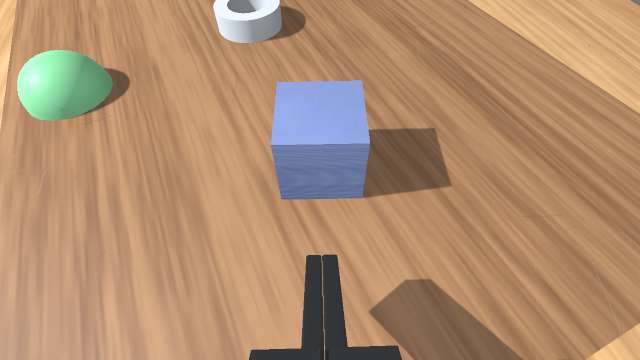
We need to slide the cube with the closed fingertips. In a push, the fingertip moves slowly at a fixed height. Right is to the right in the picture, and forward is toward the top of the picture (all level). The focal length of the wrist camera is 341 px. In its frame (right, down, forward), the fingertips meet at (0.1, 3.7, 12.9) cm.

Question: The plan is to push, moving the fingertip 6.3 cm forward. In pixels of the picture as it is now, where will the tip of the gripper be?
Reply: (321, 152)

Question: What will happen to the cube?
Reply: It slides along with almost no turn.

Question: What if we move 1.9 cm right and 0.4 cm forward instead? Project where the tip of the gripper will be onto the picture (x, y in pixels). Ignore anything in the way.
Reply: (372, 267)

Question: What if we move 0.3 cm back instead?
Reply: (322, 285)

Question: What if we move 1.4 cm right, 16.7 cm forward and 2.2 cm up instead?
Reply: (343, 1)
